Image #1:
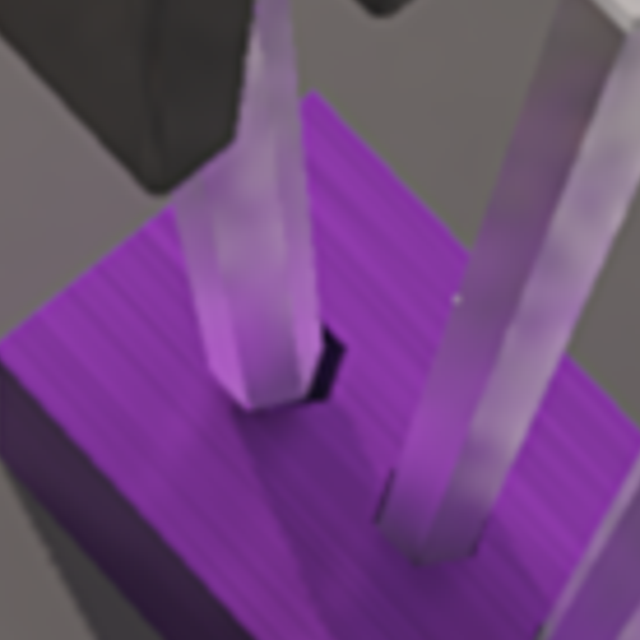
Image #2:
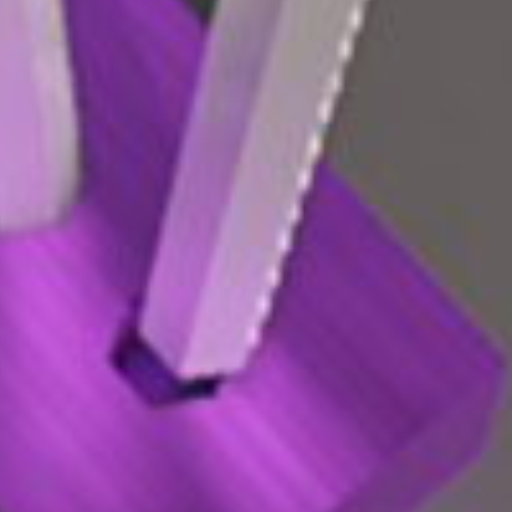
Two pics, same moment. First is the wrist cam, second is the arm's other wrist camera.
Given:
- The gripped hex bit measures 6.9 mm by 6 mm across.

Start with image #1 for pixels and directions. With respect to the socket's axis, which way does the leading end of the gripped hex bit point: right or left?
right

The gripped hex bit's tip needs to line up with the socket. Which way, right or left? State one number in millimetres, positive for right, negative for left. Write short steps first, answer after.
Leading end at (266, 359), socket at (288, 358)
Gap along the axis ≈ 1.6 mm
Pushed straight in, it lands at (264, 369)
Its miss has a component of 21.7 px left
Scale that way ≈ 16.09 px/mm
Offset = 21.7 / 16.09 = 1.3 mm
Final answer: 1.3

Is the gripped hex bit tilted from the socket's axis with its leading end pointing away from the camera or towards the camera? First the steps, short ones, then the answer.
If it were straight, the gripped hex bit would be seen about 23° from end-on
It's seen about 16° from end-on
Its upper end leans 23 - 16 = 7° towards the camera, so its leading end points away from the camera
Final answer: away

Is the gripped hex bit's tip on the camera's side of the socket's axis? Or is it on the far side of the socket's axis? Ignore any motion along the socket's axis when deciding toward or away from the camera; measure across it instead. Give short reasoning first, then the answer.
Image #1: leading end at (266, 359), socket at (288, 358)
Image #2: leading end at (200, 326), socket at (172, 348)
Let g be the gap along the axis, d the offset away from image #1's camera, and s the offset to the right in image #1
s ≈ -1.3 mm
In image #1 it looks -0.4 mm out along the axis: 0.39 g + 0.92 d + 0.01 s = -0.4
In image #2 it looks 1.1 mm out along the axis: 0.3 g - 0.92 d + 0.26 s = 1.1
Solving: g = 1.5 mm, d = -1.1 mm
Final answer: camera's side
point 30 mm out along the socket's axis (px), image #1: (338, 139)
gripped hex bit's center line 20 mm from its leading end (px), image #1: (250, 260)
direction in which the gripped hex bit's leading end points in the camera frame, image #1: [0.15, 0.12, 0.98]
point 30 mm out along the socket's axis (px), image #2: (161, 155)
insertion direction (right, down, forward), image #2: [0.02, 0.23, 0.97]
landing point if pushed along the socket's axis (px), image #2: (200, 335)
